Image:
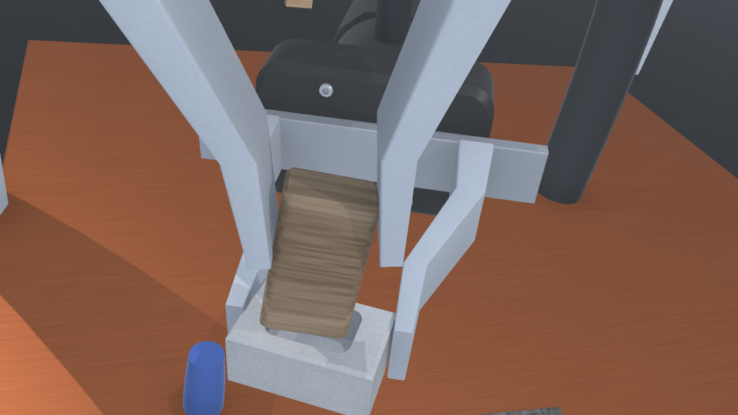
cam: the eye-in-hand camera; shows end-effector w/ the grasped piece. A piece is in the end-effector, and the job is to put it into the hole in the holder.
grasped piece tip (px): [304, 316]
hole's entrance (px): [314, 322]
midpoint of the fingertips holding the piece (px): [326, 237]
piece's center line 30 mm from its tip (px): [328, 206]
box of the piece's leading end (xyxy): [262, 295, 343, 339]
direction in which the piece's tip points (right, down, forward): [-0.22, 0.85, 0.48]
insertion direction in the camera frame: [-0.08, 0.82, 0.57]
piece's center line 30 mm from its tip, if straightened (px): [307, 211]
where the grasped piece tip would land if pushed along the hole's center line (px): [303, 346]
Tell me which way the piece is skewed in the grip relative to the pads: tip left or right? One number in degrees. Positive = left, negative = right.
+13
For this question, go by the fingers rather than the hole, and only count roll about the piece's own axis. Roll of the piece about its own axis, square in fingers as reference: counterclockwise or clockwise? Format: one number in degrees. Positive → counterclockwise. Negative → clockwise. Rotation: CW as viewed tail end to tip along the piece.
+1
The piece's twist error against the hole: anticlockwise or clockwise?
The twist error is anticlockwise.
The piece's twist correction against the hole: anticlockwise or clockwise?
The twist correction is clockwise.
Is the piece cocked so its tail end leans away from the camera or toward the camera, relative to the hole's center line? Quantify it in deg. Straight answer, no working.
away, 5°
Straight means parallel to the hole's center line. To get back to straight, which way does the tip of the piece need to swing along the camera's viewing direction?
Away from the camera
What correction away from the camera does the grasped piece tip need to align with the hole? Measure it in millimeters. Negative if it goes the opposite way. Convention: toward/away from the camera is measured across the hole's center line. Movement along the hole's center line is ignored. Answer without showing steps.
+8.2
